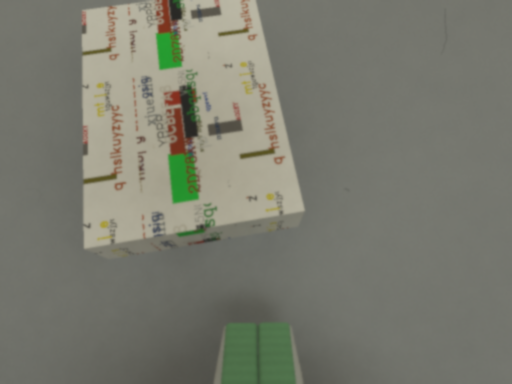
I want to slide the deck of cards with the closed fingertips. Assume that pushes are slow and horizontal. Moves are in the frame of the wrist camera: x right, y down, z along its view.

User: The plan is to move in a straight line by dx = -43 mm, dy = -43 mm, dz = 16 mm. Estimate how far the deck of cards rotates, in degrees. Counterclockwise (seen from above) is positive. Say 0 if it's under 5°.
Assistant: -18

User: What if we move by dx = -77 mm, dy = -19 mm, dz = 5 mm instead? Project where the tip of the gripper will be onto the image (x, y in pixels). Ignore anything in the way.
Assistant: (7, 277)

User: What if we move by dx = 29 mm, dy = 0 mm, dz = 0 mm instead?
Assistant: (357, 345)
